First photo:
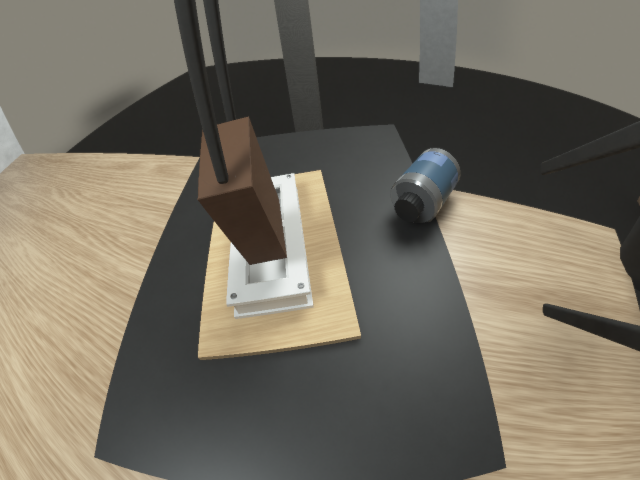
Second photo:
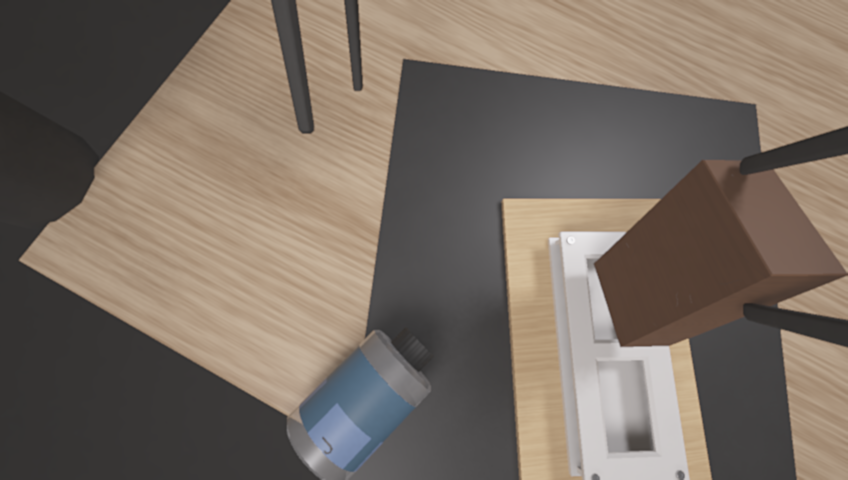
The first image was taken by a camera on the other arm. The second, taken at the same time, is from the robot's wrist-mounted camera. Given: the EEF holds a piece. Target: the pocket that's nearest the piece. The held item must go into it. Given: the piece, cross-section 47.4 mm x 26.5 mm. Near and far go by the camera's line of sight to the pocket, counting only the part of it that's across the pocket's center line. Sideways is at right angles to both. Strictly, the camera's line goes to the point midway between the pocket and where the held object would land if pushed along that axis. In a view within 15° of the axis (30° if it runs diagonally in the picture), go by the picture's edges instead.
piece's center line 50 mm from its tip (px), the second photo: (695, 259)
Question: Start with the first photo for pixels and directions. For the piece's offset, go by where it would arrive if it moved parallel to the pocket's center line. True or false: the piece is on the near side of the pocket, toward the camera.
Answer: False
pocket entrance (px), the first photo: (266, 253)
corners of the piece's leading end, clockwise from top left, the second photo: (593, 264), (636, 264), (667, 345), (620, 346)
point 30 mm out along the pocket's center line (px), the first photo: (256, 224)
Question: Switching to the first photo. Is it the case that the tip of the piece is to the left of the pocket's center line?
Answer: no
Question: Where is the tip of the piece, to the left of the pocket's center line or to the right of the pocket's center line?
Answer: right
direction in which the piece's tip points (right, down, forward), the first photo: [0.09, 0.42, 0.90]
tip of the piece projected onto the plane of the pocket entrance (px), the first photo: (270, 249)
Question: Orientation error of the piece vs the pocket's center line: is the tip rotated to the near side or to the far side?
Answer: far side
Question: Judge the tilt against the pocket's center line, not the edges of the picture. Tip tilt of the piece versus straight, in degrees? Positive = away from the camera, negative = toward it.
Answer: +17.8°
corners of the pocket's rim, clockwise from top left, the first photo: (249, 234), (282, 228), (286, 276), (247, 282)
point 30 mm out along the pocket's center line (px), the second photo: (647, 294)
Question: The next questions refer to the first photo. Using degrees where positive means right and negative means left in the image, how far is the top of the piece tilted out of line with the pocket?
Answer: -5.8°
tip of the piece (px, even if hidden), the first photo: (265, 231)
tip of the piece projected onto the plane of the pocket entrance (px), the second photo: (609, 304)
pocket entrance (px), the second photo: (614, 297)
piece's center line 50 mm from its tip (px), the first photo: (244, 192)
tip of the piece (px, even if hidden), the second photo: (628, 302)
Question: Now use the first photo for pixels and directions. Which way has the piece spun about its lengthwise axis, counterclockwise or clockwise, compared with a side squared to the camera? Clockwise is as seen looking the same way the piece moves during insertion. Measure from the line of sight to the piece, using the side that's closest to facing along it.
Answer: clockwise
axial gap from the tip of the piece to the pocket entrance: 1.91 cm
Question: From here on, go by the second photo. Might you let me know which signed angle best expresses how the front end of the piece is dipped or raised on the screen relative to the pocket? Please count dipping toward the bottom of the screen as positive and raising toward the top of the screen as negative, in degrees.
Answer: +18.3°
